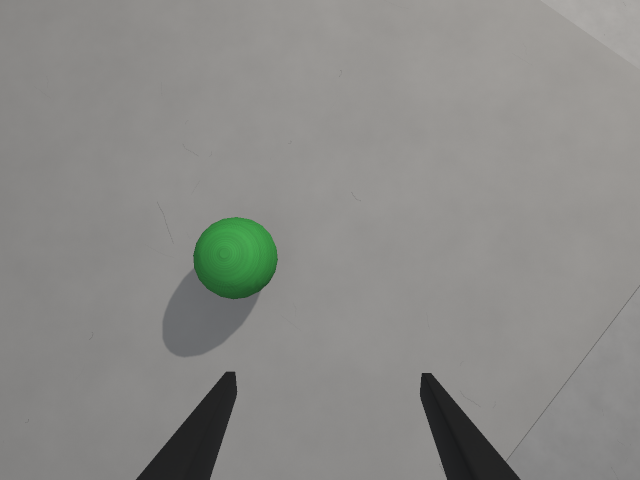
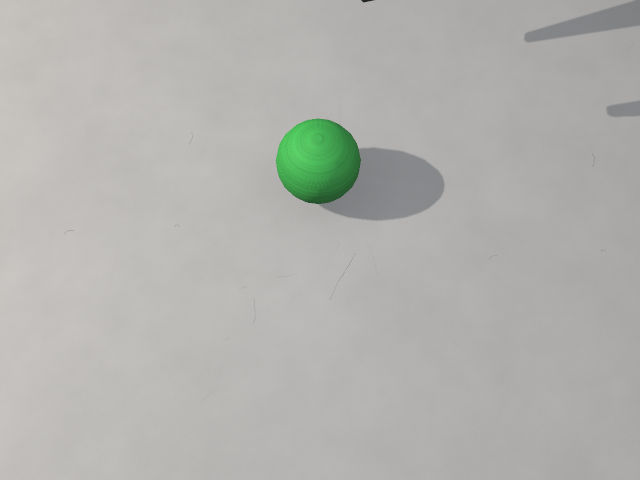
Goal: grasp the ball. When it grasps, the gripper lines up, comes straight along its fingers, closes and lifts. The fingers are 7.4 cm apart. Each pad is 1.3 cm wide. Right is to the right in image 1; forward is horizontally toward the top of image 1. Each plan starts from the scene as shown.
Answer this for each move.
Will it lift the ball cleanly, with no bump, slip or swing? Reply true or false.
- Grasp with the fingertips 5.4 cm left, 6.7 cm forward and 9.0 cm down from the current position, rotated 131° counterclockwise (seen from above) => true
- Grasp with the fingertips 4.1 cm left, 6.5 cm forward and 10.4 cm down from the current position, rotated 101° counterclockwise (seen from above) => false
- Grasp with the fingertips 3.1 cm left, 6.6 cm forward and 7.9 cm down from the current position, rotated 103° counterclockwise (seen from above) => false
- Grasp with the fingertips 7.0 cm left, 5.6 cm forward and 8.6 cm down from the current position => true
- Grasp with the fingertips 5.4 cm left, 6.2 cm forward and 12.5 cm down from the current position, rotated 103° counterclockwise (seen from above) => false
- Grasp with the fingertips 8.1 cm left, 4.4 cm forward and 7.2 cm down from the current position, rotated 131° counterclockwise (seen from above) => false
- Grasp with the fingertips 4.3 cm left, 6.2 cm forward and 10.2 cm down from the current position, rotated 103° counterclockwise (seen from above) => false
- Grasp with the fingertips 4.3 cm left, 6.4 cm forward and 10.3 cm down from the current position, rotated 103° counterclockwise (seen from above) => false
